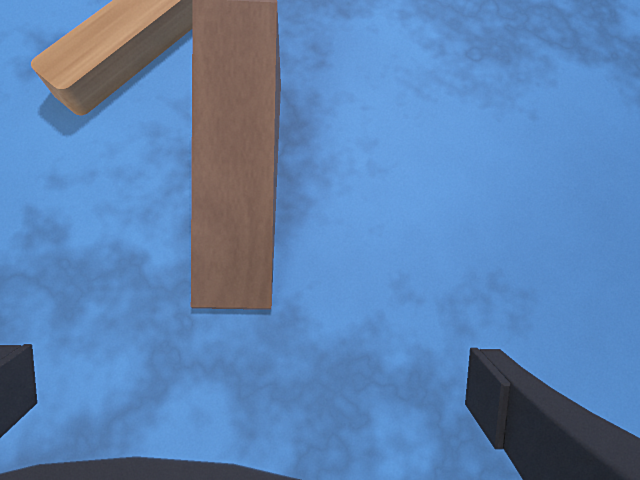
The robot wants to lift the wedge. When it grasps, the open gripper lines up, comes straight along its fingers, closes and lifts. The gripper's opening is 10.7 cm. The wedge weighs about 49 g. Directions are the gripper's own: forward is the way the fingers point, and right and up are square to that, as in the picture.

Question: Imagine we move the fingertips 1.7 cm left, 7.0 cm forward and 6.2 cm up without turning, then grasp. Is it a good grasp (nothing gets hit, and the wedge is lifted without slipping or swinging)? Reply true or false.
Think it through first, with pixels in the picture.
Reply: Open fingertips: (81, 129) and (371, 137)
Their height above the table: 2.6 cm
Way in: clear.
The fingers overlap it by 0.4 cm from their tips.
Width at the pads: 2.9 cm
Once gripped, the pads press on it head-on.
Weight: about 49 g
Center of mass: (238, 133)
The pads can hold that.
Answer: true
